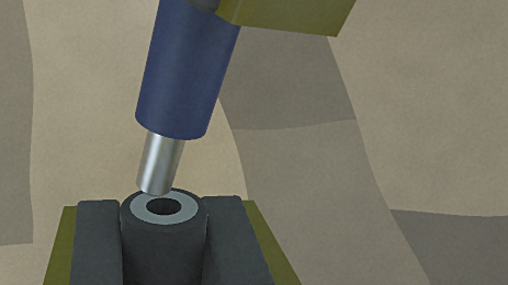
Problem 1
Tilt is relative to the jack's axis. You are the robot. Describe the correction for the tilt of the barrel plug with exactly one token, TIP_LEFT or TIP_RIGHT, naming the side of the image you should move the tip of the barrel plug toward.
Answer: TIP_RIGHT

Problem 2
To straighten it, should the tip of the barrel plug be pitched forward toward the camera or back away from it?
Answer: The tip should be pitched forward toward the camera.

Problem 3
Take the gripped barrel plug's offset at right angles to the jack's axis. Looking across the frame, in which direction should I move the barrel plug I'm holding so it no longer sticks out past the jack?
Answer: To the right.

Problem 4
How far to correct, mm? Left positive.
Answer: -2.0 mm

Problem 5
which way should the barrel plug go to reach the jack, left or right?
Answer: right

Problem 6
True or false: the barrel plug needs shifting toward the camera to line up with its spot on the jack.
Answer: False

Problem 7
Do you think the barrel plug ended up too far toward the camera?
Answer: Yes

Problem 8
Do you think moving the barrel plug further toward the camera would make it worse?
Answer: Yes
